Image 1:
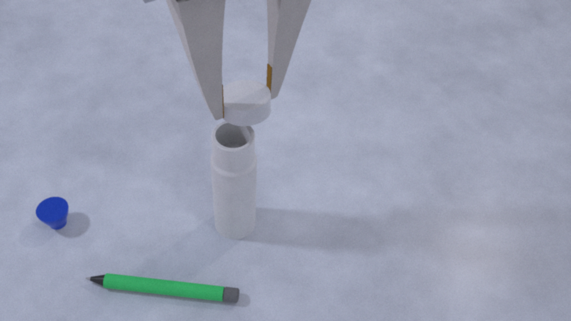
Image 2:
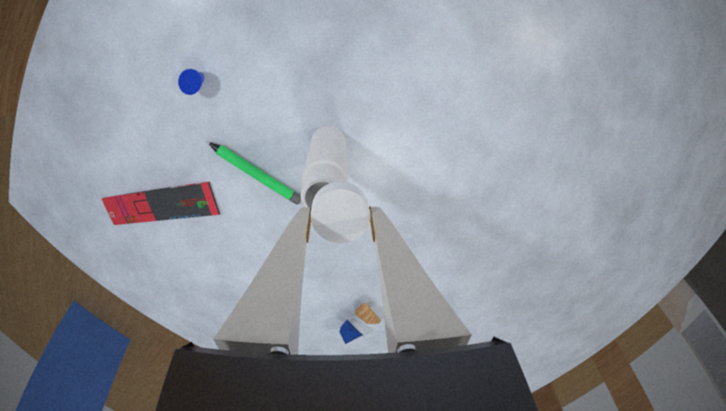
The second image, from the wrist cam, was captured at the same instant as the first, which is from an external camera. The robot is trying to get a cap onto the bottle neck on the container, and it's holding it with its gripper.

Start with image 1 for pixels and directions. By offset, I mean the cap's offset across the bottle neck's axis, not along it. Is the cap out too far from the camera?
Yes

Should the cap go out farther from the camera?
No

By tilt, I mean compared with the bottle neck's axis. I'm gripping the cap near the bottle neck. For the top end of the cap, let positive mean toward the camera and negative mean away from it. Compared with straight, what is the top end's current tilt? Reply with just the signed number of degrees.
-6.9

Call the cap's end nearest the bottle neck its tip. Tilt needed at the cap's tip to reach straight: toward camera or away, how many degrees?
Away, 6.9°

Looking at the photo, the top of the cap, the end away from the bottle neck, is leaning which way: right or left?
left
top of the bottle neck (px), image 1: (233, 134)
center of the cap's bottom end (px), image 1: (245, 110)
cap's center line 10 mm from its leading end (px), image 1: (244, 96)
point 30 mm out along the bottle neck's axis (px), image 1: (232, 97)
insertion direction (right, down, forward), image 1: [-0.06, 0.65, 0.76]
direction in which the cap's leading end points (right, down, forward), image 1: [0.01, 0.74, 0.68]
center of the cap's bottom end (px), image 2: (340, 207)
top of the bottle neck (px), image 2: (323, 198)
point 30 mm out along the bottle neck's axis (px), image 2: (320, 229)
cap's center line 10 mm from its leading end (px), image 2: (340, 216)
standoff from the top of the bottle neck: 13.6 mm
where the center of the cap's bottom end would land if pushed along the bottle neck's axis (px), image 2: (340, 195)
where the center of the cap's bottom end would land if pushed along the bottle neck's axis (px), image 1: (245, 126)

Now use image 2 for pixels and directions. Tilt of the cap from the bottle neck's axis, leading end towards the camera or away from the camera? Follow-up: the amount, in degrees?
away, 7.7 degrees

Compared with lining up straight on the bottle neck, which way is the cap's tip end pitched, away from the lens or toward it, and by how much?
Away from the lens, 7.7°
